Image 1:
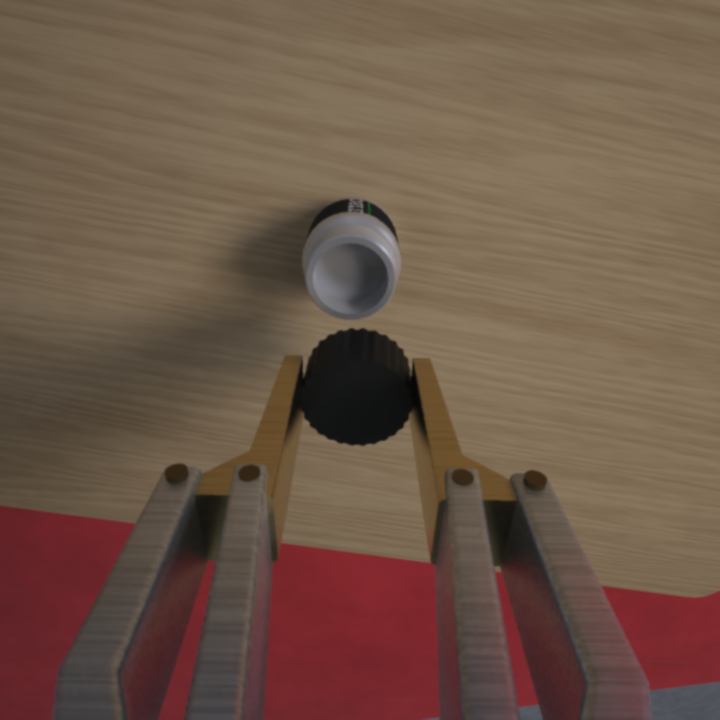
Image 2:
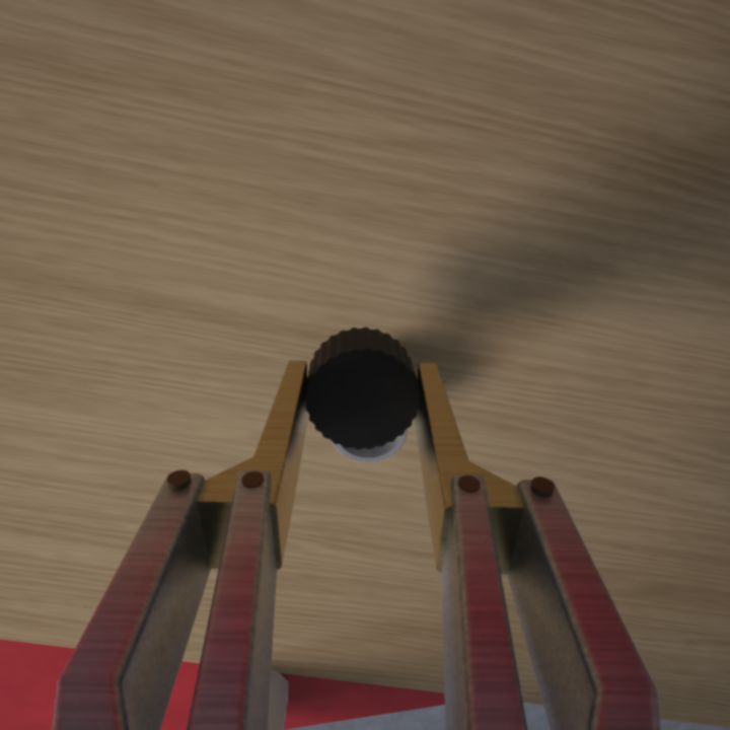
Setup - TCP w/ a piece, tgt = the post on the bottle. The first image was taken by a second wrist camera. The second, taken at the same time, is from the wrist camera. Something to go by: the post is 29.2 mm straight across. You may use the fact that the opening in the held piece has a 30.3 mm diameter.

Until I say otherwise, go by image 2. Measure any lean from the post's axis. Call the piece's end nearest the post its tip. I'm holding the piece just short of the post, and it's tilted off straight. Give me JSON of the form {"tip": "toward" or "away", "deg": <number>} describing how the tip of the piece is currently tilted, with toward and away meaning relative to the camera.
{"tip": "away", "deg": 3}

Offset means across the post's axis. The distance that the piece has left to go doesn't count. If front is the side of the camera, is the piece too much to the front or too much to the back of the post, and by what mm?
Too much to the front, 29.1 mm.

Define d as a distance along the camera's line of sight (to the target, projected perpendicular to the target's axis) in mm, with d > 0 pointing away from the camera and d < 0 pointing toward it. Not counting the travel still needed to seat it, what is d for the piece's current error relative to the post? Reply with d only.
-29.1

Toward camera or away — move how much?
29.1 mm away from the camera.

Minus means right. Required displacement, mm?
-2.6 mm

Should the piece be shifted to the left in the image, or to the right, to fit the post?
It should be shifted to the right.

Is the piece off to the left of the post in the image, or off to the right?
It's off to the left.

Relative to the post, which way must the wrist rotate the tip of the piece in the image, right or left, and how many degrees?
Right, 2 degrees
